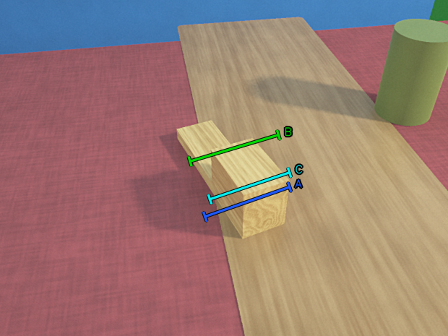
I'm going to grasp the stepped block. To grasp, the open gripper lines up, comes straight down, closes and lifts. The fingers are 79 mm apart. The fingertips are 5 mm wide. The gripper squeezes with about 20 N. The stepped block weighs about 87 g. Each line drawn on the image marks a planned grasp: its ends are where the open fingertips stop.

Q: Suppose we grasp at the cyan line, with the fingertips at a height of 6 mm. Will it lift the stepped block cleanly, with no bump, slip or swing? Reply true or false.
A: true
